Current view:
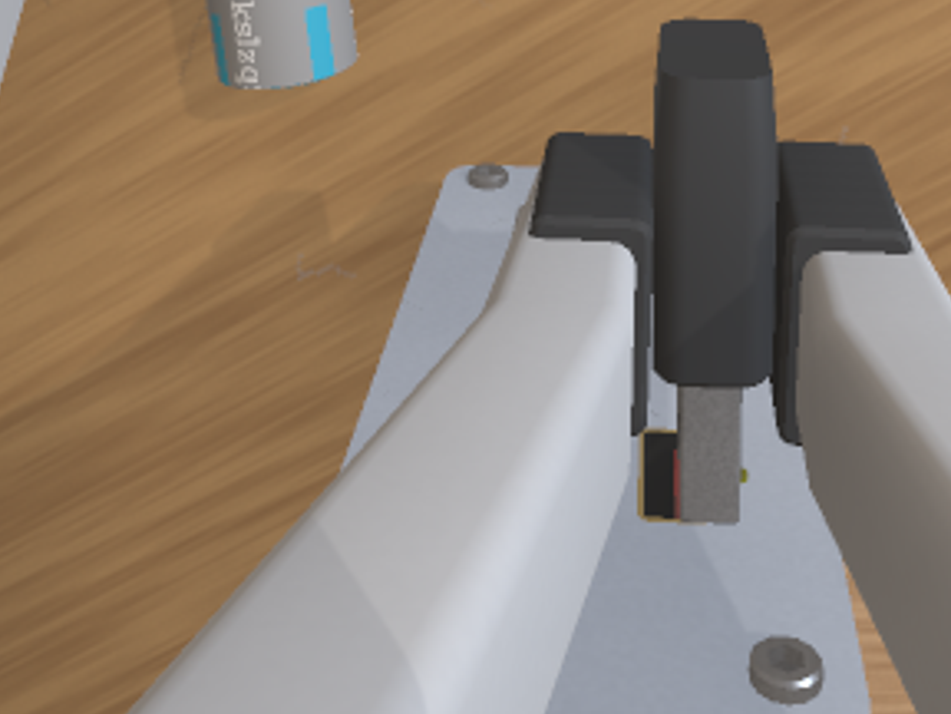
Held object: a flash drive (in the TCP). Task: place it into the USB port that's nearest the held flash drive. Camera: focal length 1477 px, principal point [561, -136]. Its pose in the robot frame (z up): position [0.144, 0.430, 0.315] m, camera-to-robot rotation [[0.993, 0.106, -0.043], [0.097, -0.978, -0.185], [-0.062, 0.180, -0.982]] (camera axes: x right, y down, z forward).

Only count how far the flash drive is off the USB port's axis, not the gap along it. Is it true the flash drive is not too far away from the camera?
Yes
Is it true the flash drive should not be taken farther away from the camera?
No
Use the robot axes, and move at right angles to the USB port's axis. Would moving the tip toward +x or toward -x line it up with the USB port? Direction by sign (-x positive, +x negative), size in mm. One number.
+2.4
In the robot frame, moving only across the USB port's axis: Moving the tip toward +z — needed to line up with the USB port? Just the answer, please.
no
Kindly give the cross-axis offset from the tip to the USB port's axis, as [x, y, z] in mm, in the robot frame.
[-2.4, -0.2, -7.8]
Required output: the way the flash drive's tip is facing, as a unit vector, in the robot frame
[0.10, -0.99, -0.01]
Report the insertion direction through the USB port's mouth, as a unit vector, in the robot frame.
[0.08, -1.00, 0.00]
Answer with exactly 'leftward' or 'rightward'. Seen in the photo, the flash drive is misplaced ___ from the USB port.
rightward
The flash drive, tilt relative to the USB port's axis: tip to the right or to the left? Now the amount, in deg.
1° right
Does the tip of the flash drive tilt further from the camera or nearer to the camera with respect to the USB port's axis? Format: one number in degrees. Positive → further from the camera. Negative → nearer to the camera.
+1
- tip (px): [706, 477]
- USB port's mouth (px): [673, 473]
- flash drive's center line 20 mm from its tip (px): [710, 239]
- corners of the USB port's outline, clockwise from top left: [644, 431], [700, 433], [705, 520], [643, 517]
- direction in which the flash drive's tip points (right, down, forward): [0.00, 0.98, 0.19]
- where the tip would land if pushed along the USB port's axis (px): [704, 532]
